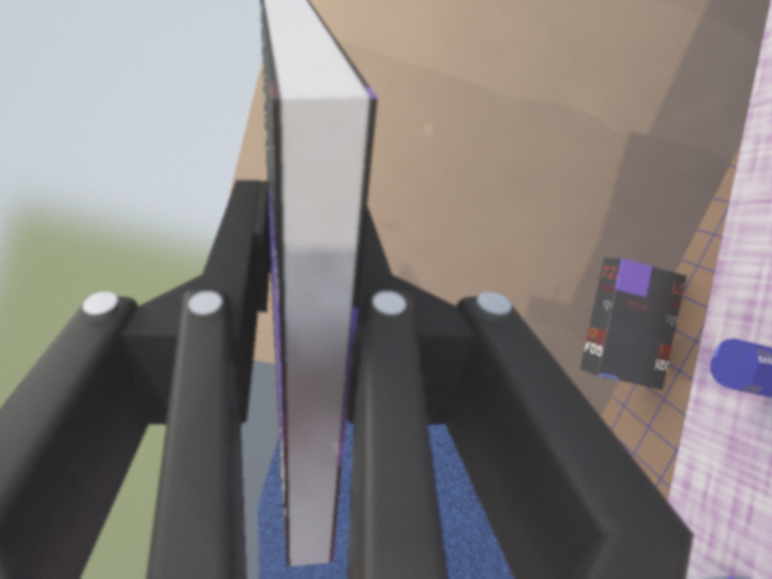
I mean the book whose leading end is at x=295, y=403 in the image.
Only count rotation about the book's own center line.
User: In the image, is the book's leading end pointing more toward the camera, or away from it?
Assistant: away

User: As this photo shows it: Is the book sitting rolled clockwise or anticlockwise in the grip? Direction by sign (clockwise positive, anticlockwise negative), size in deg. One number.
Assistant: -5
